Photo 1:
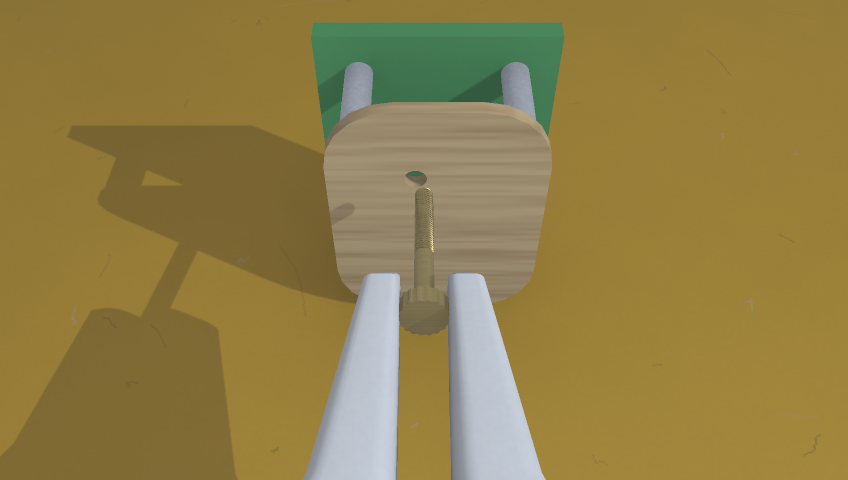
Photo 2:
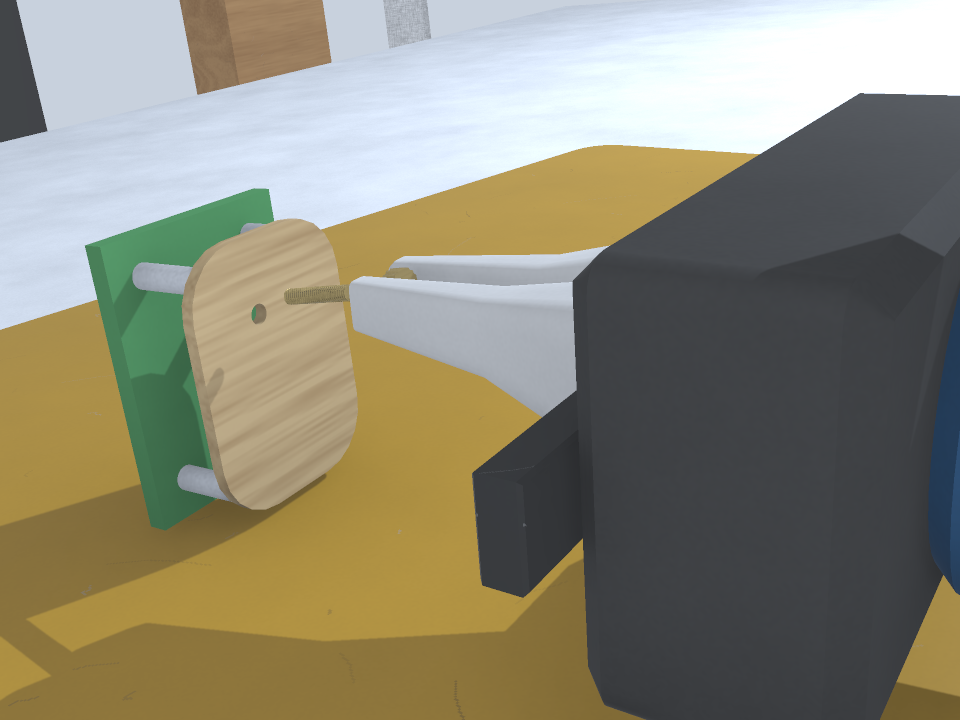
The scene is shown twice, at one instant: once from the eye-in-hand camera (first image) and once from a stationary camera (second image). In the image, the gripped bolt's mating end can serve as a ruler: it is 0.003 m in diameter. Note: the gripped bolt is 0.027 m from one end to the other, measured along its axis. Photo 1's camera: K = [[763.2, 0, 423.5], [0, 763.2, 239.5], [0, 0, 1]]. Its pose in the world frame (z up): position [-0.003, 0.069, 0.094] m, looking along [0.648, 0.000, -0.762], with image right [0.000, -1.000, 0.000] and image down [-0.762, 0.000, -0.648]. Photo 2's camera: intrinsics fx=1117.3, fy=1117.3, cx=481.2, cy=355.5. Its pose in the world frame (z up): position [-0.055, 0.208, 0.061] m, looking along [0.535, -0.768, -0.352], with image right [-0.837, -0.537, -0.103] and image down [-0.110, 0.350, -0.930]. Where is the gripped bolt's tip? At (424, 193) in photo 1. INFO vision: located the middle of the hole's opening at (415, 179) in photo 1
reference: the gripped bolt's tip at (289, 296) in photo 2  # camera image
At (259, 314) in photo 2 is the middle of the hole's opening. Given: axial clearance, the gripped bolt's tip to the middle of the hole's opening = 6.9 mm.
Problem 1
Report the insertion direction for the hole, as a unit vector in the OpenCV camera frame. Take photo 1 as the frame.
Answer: [0.00, -0.76, 0.65]

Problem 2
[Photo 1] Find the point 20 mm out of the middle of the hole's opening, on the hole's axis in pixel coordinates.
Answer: (414, 270)

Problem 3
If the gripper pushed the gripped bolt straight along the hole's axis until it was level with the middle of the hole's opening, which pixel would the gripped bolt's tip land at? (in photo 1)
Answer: (424, 164)

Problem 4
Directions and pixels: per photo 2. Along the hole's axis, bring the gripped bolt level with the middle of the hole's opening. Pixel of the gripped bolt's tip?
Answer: (261, 293)

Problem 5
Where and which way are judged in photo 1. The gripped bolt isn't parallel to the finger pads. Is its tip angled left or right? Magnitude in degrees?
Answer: 0 degrees

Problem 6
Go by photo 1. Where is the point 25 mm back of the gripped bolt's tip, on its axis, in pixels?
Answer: (424, 306)

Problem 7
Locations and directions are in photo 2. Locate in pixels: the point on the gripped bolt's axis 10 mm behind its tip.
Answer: (330, 294)

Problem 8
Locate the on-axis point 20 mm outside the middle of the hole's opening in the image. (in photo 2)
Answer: (343, 324)

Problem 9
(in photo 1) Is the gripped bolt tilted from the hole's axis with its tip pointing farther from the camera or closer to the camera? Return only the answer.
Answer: Farther

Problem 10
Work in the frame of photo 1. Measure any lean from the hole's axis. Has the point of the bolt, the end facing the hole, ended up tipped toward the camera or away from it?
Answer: Away from it

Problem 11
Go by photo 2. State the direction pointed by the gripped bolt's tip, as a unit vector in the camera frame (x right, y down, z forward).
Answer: [-0.82, 0.02, 0.58]

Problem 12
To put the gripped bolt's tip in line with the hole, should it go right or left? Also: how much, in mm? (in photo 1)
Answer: Left, 1.4 mm

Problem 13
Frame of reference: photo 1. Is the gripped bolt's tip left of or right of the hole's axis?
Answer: Right

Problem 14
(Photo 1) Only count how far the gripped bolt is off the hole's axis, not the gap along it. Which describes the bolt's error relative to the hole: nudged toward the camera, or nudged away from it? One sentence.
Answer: It's nudged toward the camera.

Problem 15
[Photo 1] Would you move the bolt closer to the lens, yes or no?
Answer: No
